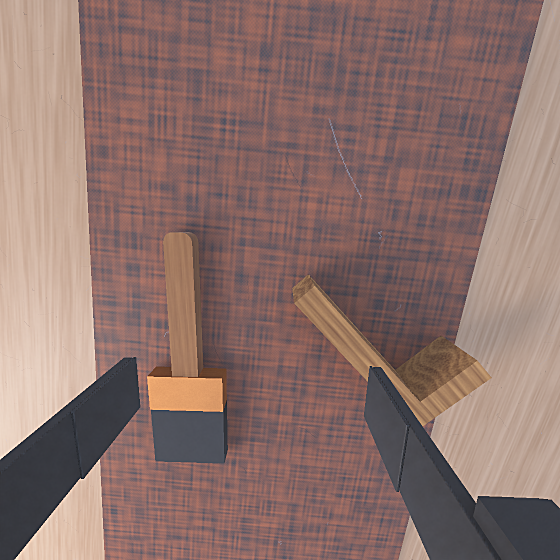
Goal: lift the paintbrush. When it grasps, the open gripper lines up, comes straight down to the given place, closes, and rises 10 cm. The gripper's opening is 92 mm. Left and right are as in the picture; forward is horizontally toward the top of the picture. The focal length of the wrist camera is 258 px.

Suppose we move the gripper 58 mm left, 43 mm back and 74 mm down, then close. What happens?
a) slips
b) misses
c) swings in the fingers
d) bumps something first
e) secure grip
e
